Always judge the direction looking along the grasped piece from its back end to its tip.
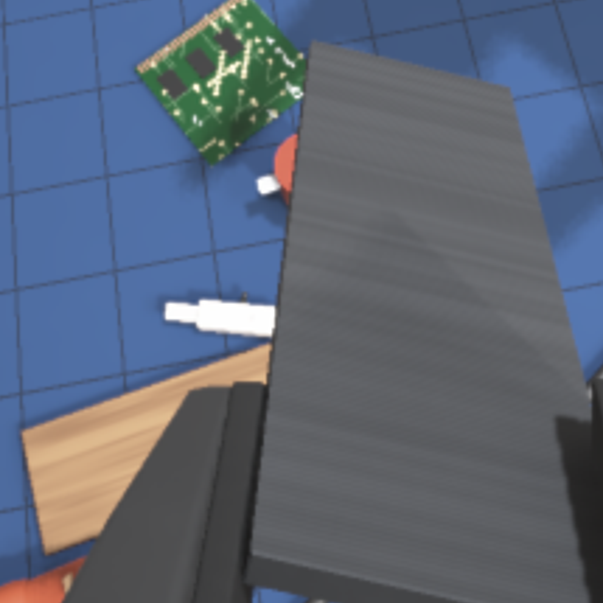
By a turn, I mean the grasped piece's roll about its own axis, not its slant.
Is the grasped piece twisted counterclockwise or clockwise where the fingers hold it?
clockwise
